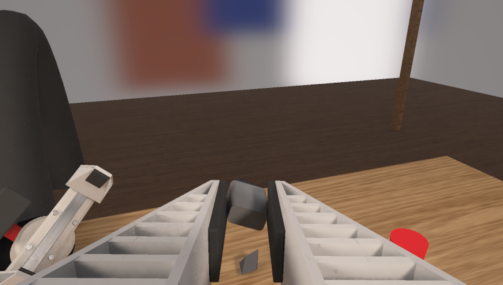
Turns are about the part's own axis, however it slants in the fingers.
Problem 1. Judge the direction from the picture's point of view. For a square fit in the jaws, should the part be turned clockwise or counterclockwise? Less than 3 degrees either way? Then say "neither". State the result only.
counterclockwise
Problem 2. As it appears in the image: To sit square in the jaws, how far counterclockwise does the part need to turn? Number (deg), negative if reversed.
17.4
